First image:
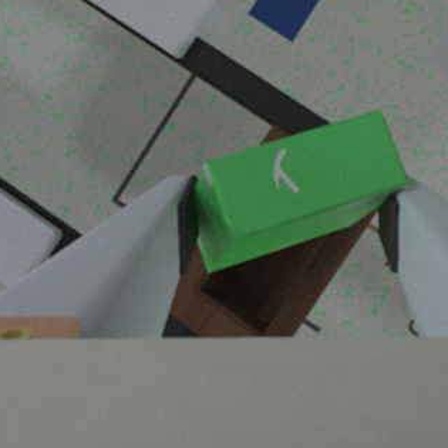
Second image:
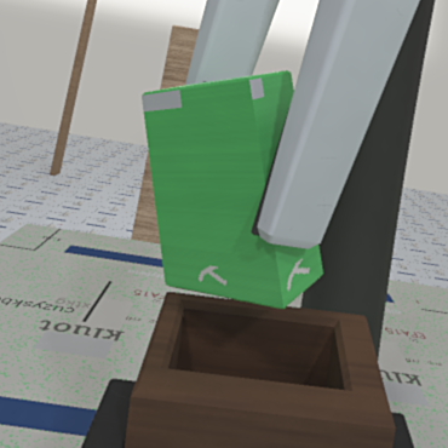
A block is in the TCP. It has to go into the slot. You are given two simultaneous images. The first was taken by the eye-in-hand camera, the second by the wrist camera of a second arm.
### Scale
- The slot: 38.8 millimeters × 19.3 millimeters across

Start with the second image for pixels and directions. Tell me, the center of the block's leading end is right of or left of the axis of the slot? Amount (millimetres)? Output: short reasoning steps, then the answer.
Leading end at (242, 282), slot at (258, 341)
Gap along the axis ≈ 15.7 mm
Pushed straight in, it lands at (233, 346)
Its miss has a component of 24.6 px left
Scale that way ≈ 4.28 px/mm
Offset = 24.6 / 4.28 = 5.7 mm
Answer: Left, 5.7 mm
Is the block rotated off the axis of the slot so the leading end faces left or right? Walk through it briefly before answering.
Leading end at (242, 282)
30 mm back along its center line: (223, 149)
If it were straight, that would be at (259, 155)
The difference has a component of 38.1 px left
At about 4.36 px/mm, that's 38.1 / 4.36 = 8.7 mm
Its tail end leans asin(8.7 / 30) = 17° that way, so its leading end points right
Answer: Right
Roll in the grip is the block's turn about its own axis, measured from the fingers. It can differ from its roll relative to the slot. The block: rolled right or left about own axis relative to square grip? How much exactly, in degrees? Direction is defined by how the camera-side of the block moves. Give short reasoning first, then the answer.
Across its leading end, its midline runs from (190, 273) to (302, 292)
Square in the fingers, that would run from (209, 264) to (283, 304)
So it's rolled about 19° right
Answer: Right, 19°
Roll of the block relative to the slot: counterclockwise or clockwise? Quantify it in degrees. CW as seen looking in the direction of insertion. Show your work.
Across its leading end, its midline runs from (190, 273) to (302, 292)
Matched to the slot, that would run from (169, 294) to (314, 270)
So it's rolled about 36° clockwise
Answer: Clockwise, 36°
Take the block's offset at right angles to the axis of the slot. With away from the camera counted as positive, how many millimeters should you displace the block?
2.8 mm
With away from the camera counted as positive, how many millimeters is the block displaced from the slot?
-2.8 mm
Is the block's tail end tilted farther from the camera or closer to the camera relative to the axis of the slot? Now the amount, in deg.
Farther, 10°
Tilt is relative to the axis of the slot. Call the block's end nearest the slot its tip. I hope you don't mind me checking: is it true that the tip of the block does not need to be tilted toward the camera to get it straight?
Yes
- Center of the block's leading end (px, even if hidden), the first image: (268, 217)
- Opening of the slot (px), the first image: (274, 246)
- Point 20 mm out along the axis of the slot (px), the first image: (260, 245)
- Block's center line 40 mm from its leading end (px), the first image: (303, 179)
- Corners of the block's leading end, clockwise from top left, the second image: (169, 286), (210, 261), (319, 277), (283, 309)
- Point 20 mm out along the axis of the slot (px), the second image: (270, 260)
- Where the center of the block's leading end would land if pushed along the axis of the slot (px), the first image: (278, 220)
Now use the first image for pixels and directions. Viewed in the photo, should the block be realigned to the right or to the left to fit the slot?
Left
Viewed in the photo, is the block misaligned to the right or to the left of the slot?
Right
